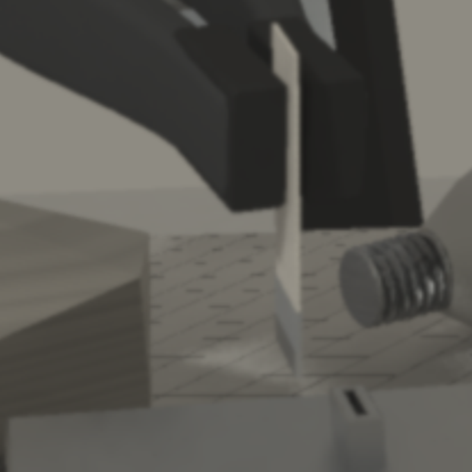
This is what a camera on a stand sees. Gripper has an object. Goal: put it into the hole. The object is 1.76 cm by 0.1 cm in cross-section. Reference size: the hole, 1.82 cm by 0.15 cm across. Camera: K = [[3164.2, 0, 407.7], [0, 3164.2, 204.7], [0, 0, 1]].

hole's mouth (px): x=356, y=401
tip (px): x=288, y=357
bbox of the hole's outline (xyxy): [343, 388, 369, 415]
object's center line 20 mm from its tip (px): x=287, y=225
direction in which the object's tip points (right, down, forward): [0.00, 0.95, 0.30]
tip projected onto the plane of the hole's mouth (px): x=291, y=414
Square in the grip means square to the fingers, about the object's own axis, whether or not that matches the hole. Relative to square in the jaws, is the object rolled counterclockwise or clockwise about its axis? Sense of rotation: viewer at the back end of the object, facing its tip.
clockwise
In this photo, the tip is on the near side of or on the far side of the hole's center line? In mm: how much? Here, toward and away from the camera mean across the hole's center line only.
6.2 mm to the near side
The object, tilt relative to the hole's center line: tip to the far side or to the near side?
far side
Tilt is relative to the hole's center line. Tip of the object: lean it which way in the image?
Right
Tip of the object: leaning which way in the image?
Left
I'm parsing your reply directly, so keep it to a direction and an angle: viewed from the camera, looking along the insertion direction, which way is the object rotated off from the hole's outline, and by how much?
counterclockwise 3.5°
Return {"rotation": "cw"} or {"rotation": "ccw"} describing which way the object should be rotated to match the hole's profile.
{"rotation": "cw"}
